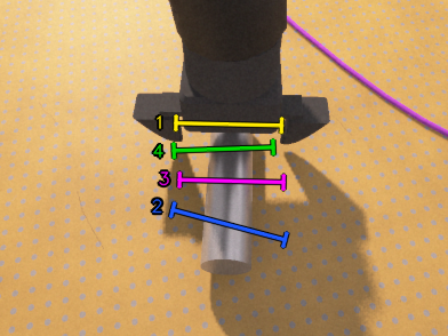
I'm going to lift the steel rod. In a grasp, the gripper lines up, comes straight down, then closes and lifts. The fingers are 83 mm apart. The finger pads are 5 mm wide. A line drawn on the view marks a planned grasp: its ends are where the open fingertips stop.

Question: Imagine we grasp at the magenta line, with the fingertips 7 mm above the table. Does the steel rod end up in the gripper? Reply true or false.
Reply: true
